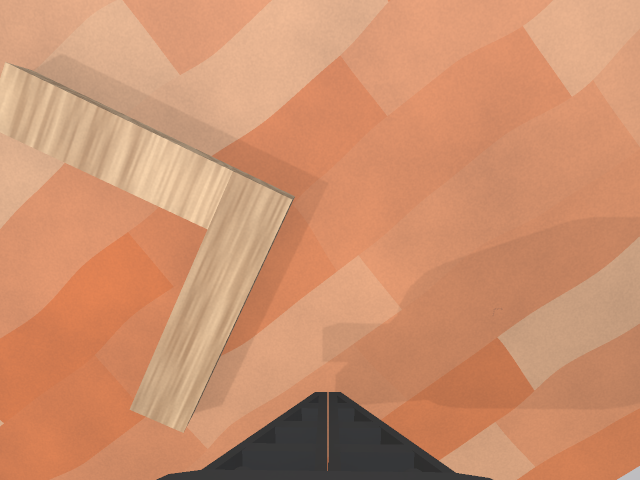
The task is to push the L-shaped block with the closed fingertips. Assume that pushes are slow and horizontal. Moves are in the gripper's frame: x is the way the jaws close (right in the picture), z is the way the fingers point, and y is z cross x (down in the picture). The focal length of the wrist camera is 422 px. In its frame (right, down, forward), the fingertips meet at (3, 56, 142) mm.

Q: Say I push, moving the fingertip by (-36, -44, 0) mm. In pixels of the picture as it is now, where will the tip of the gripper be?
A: (213, 280)

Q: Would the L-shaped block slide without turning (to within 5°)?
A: Yes.

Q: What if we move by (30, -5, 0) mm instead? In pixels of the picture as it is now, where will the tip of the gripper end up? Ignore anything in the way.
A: (418, 393)

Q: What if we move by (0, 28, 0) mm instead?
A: (327, 479)

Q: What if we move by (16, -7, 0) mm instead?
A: (375, 387)
